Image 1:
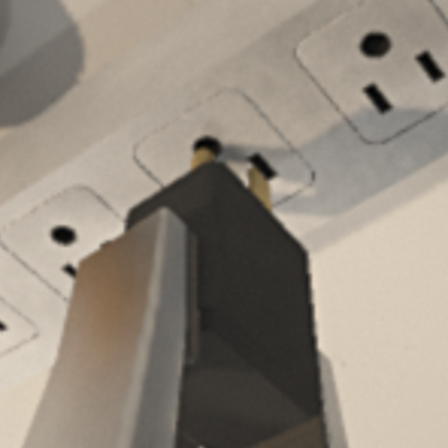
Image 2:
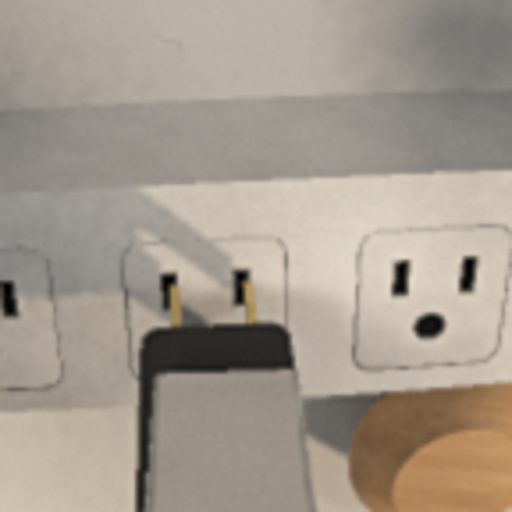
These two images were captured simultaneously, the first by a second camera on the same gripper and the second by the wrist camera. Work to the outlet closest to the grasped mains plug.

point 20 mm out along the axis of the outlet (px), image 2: x=213, y=382
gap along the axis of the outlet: 2.6 mm
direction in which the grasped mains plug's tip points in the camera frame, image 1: [0.02, -0.50, 0.87]
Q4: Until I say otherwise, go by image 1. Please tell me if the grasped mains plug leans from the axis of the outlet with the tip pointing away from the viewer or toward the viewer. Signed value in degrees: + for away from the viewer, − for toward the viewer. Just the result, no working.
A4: 3
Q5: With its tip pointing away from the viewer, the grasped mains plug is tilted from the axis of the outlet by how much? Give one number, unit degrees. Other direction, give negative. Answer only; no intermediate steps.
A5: 3
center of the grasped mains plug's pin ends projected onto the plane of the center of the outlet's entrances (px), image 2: x=212, y=313
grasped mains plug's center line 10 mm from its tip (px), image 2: x=215, y=357
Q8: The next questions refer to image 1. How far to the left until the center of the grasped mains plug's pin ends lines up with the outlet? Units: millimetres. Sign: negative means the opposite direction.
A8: -0.9
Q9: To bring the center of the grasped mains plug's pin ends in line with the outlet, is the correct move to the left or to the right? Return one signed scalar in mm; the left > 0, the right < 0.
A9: -0.9
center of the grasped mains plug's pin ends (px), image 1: x=220, y=175
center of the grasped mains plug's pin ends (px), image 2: x=213, y=321
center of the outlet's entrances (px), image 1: x=224, y=166
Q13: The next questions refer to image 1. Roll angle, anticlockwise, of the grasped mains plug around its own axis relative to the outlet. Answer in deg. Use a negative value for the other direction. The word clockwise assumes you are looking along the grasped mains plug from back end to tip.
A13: 0
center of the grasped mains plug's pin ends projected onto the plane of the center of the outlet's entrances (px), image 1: x=220, y=168
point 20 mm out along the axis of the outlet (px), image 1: x=224, y=227
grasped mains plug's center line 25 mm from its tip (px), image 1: x=218, y=250
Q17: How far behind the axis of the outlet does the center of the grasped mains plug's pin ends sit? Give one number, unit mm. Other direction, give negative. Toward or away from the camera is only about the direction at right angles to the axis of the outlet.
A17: 0.7
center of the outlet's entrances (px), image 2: x=206, y=313
